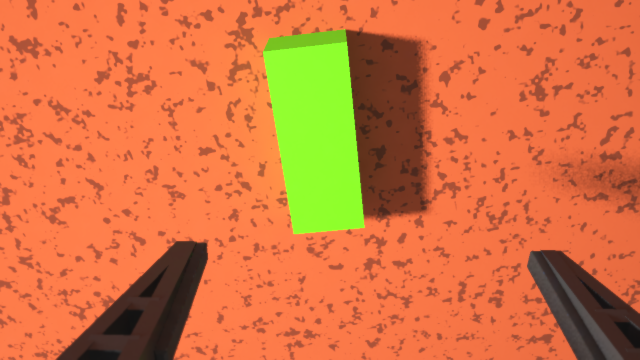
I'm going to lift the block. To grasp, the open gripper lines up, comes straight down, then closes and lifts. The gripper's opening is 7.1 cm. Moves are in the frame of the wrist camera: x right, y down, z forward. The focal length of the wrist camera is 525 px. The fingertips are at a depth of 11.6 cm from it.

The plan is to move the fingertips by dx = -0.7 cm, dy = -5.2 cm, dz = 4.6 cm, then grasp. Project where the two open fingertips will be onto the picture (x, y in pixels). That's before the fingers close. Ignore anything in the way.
(217, 63) and (447, 68)

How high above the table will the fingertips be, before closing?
1.6 cm

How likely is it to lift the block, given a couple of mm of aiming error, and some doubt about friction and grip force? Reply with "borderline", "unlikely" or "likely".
likely

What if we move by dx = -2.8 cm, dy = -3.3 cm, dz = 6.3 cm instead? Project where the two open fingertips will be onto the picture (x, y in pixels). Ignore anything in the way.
(164, 128) and (371, 133)

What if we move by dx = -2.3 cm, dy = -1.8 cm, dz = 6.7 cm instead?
(182, 172) and (385, 177)

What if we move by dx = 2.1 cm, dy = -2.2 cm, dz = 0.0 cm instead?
(300, 150) and (621, 158)

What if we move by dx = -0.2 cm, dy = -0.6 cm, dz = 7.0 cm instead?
(244, 207) and (444, 211)

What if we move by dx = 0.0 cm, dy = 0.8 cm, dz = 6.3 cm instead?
(246, 249) and (454, 254)
